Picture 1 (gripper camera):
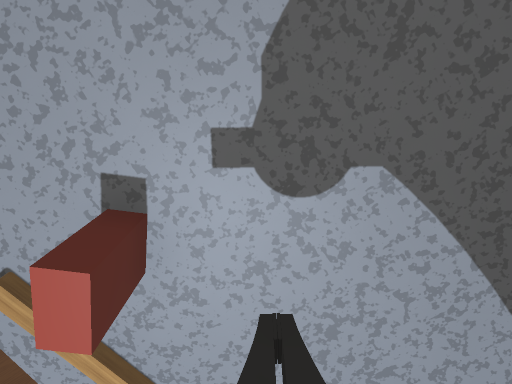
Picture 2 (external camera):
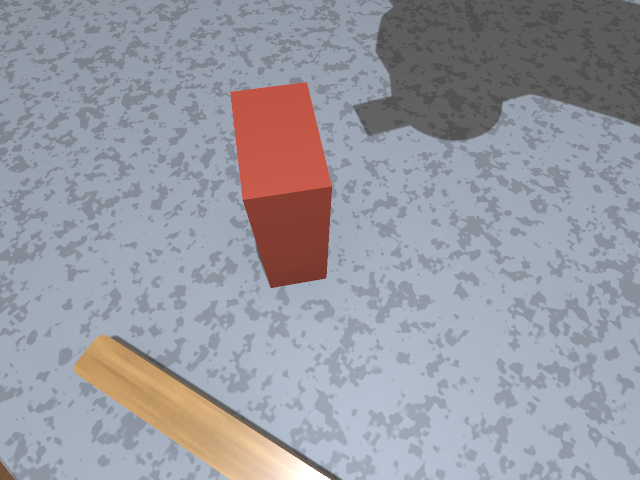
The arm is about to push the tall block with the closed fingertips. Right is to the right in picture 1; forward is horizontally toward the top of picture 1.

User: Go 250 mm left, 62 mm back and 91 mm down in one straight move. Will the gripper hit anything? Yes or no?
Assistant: Yes
